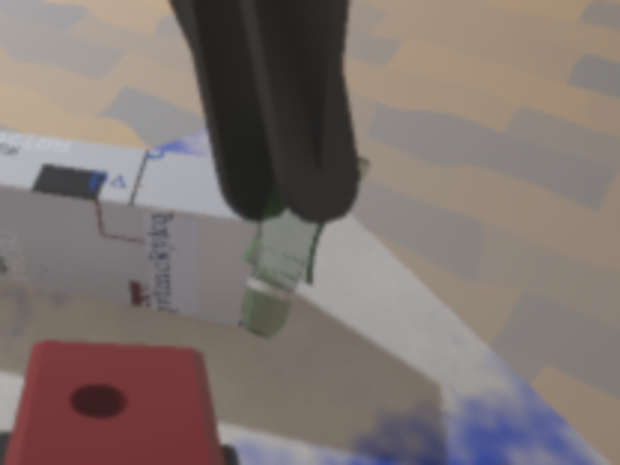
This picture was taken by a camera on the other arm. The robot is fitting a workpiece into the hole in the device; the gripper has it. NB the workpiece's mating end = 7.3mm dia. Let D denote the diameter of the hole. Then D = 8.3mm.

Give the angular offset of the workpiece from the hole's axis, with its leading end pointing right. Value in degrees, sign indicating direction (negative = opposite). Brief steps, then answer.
Leading end at (257, 333)
10 mm back along its center line: (275, 273)
If it were straight, that would be at (260, 274)
The difference has a component of 17.4 px right
At about 6.4 px/mm, that's 17.4 / 6.4 = 2.7 mm
Its tail end leans asin(2.7 / 10) = 16° that way, so its leading end points left
Answer: -16
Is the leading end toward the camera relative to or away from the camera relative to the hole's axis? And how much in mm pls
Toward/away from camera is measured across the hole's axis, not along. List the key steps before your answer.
Leading end at (257, 333), hole at (98, 400)
Gap along the axis ≈ 2.2 mm
Pushed straight in, it lands at (256, 345)
Its miss has a component of 71.3 px away from the camera
Scale that way ≈ 3.55 px/mm
Offset = 71.3 / 3.55 = 20.1 mm
Answer: away, 20.1 mm
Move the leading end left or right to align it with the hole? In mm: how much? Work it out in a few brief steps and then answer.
Leading end at (257, 333), hole at (98, 400)
Gap along the axis ≈ 2.2 mm
Pushed straight in, it lands at (256, 345)
Its miss has a component of 154.9 px right
Scale that way ≈ 6.68 px/mm
Offset = 154.9 / 6.68 = 23.2 mm
Answer: left, 23.2 mm
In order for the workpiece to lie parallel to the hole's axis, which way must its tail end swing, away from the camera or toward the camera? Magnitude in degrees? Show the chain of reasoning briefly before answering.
If it were straight, the workpiece would be seen about 63° from end-on
It's seen about 83° from end-on
Its tail end leans 83 - 63 = 20° away from the camera, so its leading end points toward the camera
Answer: toward, 20°
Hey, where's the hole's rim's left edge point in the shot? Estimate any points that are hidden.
(69, 397)
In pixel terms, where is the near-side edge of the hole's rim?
(94, 418)
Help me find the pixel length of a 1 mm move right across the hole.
7.0
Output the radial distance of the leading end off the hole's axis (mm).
30.7 mm
